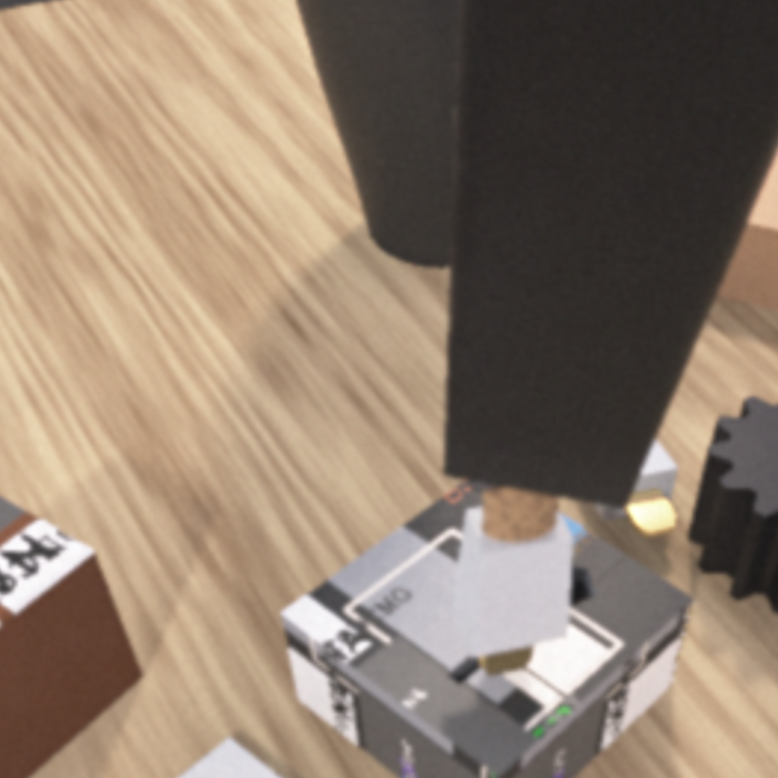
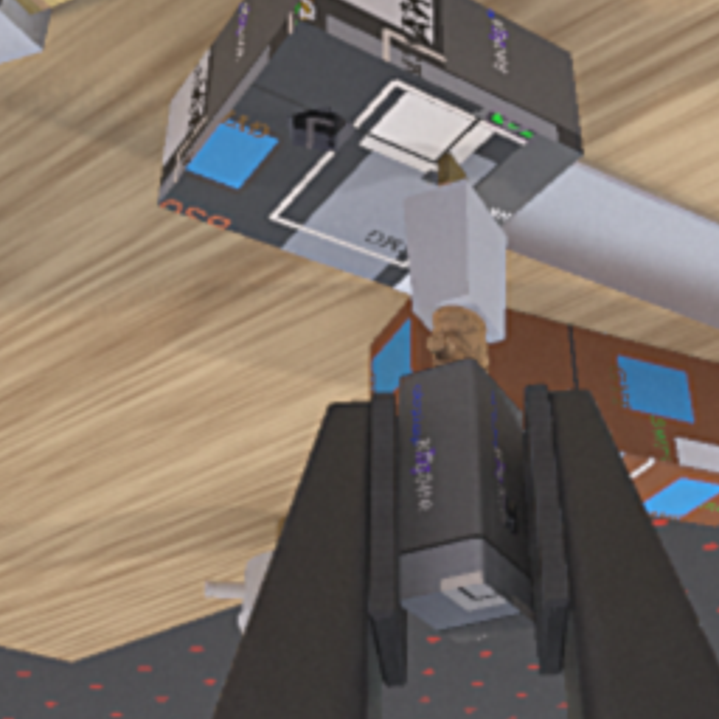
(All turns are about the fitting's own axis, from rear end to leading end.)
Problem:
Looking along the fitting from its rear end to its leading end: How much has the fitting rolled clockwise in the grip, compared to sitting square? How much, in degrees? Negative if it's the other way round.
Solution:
-23.6
